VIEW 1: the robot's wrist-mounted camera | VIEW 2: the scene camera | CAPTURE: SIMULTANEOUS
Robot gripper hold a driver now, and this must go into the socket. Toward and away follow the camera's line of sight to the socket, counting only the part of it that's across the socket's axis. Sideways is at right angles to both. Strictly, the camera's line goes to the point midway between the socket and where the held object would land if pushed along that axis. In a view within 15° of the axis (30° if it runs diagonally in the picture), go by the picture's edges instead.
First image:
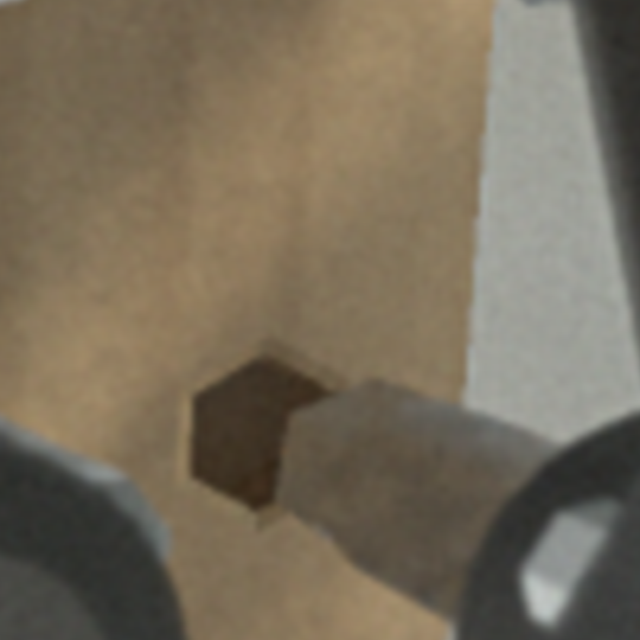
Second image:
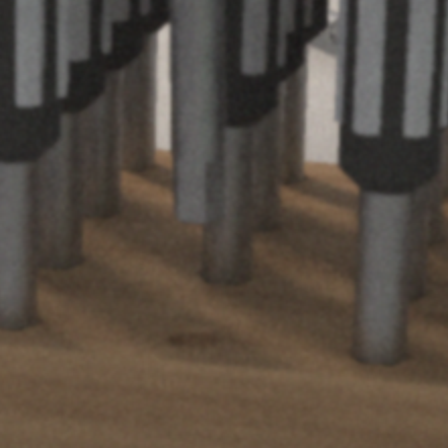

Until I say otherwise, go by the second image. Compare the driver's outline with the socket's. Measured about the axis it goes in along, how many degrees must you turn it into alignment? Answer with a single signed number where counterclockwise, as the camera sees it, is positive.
+6 degrees

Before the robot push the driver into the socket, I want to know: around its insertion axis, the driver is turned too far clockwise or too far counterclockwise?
Too far clockwise

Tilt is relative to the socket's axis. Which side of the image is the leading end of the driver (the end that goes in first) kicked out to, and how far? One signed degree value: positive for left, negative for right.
-2°

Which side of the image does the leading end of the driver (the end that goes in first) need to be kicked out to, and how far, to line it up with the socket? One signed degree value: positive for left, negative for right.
2°
